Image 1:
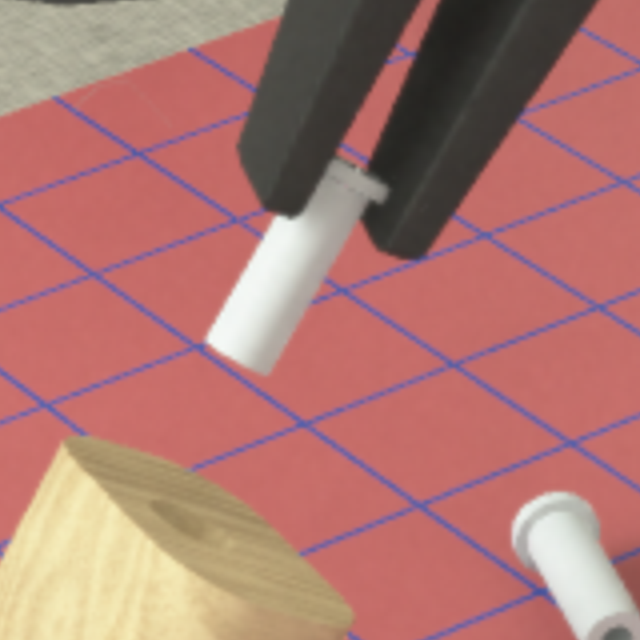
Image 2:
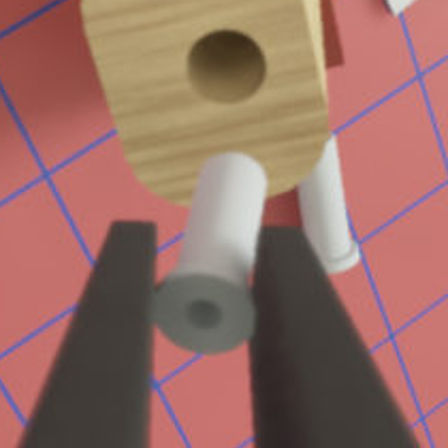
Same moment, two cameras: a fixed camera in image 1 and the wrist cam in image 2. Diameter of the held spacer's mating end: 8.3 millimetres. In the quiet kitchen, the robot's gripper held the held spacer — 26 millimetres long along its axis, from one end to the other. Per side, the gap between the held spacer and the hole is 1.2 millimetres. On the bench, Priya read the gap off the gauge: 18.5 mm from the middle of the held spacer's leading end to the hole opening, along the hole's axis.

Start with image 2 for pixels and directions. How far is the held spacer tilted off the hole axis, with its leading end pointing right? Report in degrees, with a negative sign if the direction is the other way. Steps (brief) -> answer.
Leading end at (232, 181)
20 mm back along its center line: (210, 281)
If it were straight, that would be at (226, 267)
The difference has a component of 14.2 px left
At about 9.19 px/mm, that's 14.2 / 9.19 = 1.5 mm
Its back end leans asin(1.5 / 20) = 4° that way, so its leading end points right
=> +4
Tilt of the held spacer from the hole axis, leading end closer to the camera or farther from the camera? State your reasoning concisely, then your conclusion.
If it were straight, the held spacer would be seen about 28° from end-on
It's seen about 34° from end-on
Its back end leans 34 - 28 = 6° farther from the camera, so its leading end points closer to the camera
=> closer
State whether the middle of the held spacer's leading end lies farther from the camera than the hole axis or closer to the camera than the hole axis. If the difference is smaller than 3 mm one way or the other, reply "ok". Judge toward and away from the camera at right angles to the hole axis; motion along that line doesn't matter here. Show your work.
Image 2: leading end at (232, 181), hole at (226, 67)
Image 1: leading end at (237, 357), hole at (191, 524)
Let g be the gap along the axis, d the offset away from image 2's camera, and s the offset to the right in image 2
s ≈ 1.9 mm
In image 2 it looks 13.6 mm out along the axis: 0.38 g + 0.92 d - 0.01 s = 13.6
In image 1 it looks 19.4 mm out along the axis: 0.97 g + 0.24 d - 0.09 s = 19.4
Solving: g = 18.4 mm, d = 7.2 mm
=> farther
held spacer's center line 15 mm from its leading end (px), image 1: (301, 245)
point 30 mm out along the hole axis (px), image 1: (311, 298)
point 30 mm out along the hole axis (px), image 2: (216, 171)
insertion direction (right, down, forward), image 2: [0.06, -0.52, 0.85]
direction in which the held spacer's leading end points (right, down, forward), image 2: [0.15, -0.60, 0.79]
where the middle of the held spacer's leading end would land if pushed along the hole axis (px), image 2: (236, 118)
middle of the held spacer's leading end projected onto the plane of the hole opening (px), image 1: (164, 494)
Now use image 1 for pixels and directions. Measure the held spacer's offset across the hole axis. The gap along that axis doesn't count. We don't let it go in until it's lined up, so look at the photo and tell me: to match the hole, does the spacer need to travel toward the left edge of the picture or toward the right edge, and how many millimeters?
Toward the right edge, 4.3 mm
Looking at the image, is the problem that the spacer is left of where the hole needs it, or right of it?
It's left of it.
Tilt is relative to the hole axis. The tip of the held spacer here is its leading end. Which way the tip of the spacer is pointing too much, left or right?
It points too much to the left.
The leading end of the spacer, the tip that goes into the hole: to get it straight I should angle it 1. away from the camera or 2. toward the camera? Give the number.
1
